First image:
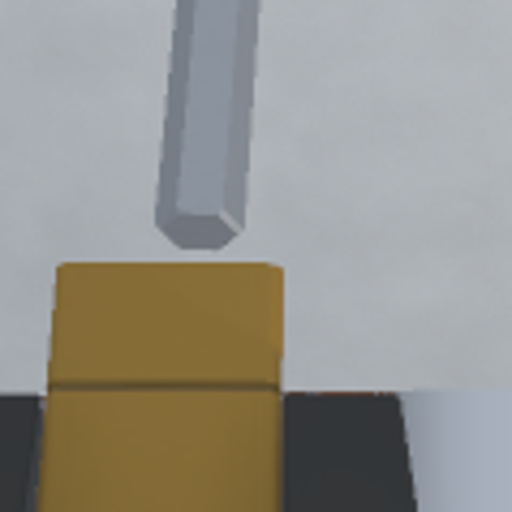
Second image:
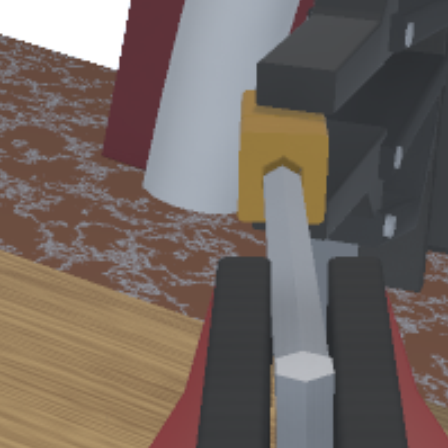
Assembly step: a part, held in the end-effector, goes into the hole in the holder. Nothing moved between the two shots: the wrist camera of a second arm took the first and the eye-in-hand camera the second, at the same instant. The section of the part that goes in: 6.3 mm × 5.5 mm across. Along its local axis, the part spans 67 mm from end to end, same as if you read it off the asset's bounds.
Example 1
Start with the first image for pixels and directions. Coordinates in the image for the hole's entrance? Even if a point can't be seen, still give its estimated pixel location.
x=173, y=315

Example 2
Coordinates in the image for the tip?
x=198, y=232

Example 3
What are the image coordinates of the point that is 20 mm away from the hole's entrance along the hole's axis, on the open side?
x=183, y=76

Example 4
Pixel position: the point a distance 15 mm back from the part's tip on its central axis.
x=213, y=58

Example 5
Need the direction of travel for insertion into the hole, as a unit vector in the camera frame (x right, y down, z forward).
[0.00, 0.80, -0.59]

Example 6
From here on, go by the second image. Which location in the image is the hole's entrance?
x=282, y=178

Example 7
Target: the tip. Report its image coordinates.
x=281, y=185

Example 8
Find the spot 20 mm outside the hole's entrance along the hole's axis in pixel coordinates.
x=285, y=228

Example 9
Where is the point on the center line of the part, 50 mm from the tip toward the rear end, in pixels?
x=297, y=330

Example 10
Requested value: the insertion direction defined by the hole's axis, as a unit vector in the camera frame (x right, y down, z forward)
[-0.03, -0.44, 0.90]

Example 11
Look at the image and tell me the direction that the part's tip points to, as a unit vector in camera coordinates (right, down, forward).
[-0.04, -0.40, 0.91]

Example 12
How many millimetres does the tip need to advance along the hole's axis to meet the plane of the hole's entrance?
6.8 mm

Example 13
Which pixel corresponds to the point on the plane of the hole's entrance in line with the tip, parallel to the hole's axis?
x=281, y=169

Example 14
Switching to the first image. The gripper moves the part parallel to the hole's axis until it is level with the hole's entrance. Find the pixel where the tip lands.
x=195, y=318

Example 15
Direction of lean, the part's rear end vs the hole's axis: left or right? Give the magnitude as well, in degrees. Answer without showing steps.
Right, 2.2 deg

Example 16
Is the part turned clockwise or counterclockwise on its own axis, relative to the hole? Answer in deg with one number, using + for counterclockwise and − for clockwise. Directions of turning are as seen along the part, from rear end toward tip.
+2.5
